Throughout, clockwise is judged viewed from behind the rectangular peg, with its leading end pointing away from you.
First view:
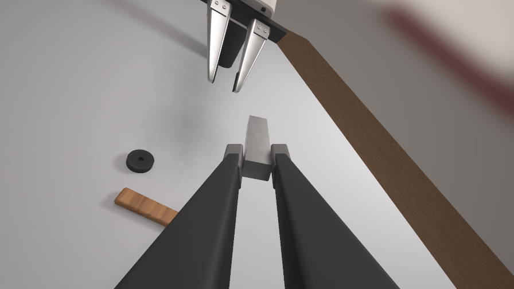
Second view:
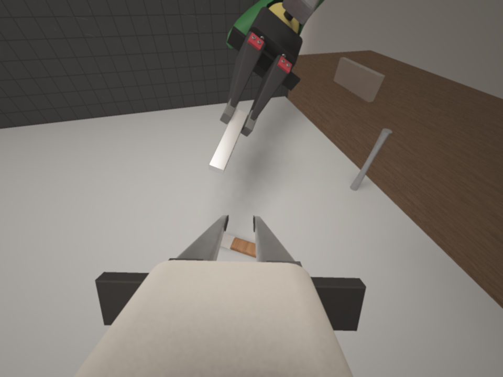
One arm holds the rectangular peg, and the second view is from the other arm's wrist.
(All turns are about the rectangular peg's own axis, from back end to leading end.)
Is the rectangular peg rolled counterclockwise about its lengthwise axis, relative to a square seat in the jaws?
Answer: no
